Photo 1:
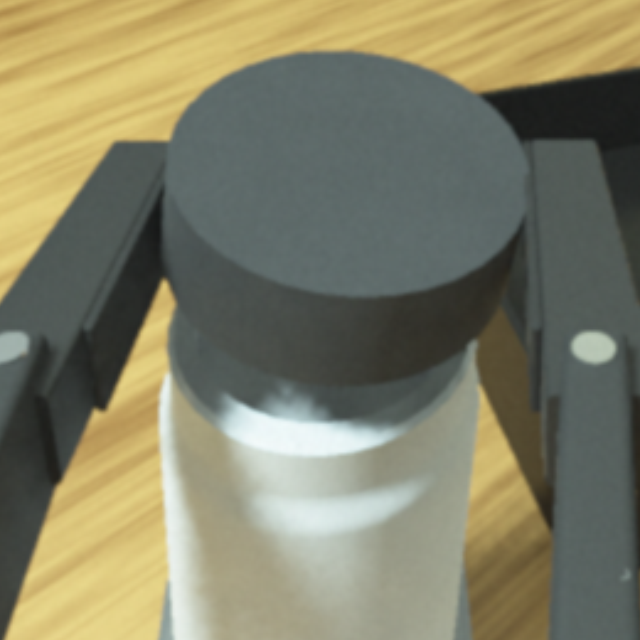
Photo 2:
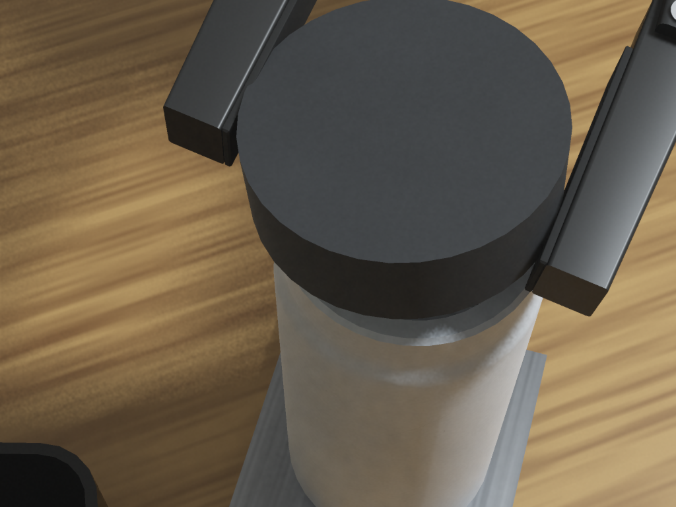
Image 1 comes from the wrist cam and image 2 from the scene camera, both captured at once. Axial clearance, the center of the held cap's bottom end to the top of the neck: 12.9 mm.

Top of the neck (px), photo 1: [325, 317]
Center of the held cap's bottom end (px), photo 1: [340, 242]
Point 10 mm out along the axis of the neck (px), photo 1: [326, 264]
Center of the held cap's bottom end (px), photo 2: [405, 183]
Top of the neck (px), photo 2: [414, 220]
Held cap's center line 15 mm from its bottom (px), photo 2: [402, 123]
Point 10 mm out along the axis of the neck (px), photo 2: [417, 188]
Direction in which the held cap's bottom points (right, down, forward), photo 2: [0.07, 0.53, 0.84]
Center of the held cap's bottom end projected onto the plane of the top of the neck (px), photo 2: [401, 224]
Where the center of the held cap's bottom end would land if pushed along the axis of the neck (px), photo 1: [338, 310]
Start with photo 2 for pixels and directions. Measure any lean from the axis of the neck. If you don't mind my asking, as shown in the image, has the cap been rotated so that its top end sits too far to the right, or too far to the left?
Its top end sits 5° too far to the left.
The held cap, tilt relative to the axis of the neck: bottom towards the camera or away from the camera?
Towards
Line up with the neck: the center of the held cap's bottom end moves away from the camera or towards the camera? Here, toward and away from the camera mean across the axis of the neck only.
Away
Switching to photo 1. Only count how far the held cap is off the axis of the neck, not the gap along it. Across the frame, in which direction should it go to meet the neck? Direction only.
left
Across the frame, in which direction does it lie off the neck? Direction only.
right
